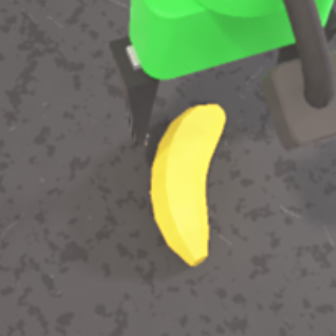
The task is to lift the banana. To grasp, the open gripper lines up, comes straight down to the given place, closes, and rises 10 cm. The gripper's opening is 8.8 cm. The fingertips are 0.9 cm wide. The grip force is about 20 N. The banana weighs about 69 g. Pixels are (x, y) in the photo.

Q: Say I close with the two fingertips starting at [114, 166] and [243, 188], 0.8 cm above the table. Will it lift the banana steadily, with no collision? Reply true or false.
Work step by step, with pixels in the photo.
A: Way in: clear.
The fingers overlap it by 2.2 cm from their tips.
Width at the pads: 3.5 cm
Once gripped, the pads press on it head-on.
Weight: about 69 g
Center of mass: [185, 173], 0.5 cm horizontally from the middle of where it's gripped
The pads can hold that.
Answer: true
